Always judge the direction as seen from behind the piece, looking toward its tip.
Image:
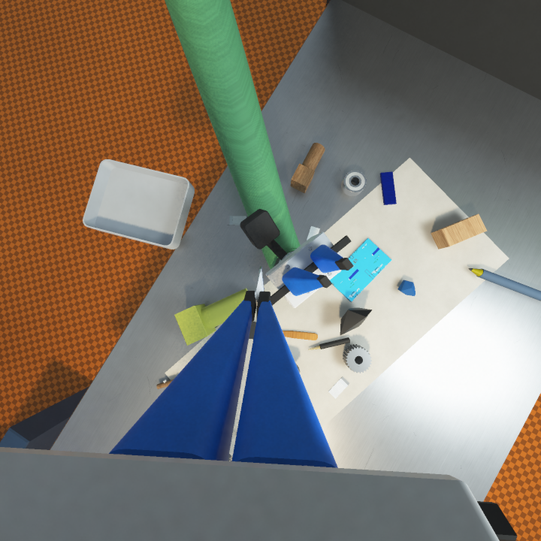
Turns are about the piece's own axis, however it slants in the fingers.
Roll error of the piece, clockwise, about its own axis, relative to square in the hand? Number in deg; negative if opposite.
-7

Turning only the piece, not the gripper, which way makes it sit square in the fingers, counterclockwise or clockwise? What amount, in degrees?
clockwise, 7 degrees
